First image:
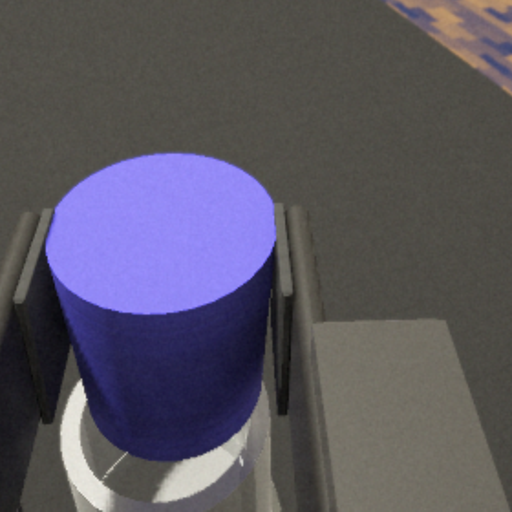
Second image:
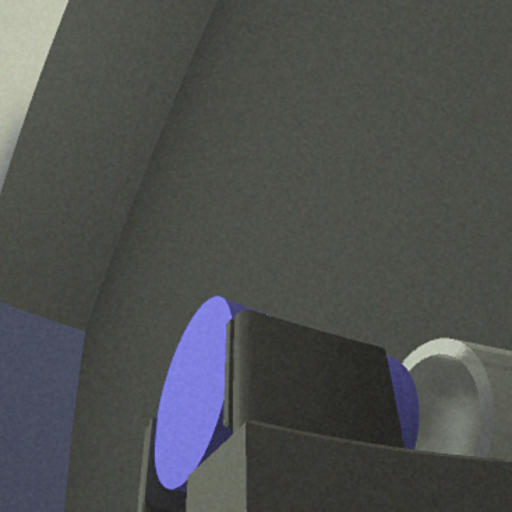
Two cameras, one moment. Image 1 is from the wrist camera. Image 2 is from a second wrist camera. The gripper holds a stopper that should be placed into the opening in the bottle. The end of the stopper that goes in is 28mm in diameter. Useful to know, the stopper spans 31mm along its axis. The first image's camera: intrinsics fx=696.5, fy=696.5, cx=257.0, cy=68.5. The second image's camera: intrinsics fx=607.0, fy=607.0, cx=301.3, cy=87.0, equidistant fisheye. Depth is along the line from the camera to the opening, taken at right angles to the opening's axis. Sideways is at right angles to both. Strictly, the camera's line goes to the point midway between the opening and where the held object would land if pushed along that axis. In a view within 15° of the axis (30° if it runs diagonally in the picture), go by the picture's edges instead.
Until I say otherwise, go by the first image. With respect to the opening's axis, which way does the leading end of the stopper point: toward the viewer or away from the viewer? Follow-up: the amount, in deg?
0°
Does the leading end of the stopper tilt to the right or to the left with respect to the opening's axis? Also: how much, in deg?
2° left
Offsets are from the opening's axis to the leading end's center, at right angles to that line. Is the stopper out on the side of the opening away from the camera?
No
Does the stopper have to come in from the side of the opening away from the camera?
No
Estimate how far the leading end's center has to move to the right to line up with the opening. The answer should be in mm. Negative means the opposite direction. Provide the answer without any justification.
-2.2
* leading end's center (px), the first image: [175, 376]
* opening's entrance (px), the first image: [166, 413]
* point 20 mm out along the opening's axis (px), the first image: [154, 334]
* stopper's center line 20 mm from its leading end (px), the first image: [168, 282]
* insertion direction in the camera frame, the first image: [0.02, 0.86, 0.51]
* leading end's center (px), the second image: [368, 431]
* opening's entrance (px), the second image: [427, 428]
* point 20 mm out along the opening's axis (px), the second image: [333, 414]
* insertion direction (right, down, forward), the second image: [0.88, 0.37, 0.29]
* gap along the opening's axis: 15.7 mm
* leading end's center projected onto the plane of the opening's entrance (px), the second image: [443, 440]
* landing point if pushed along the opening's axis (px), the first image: [183, 437]
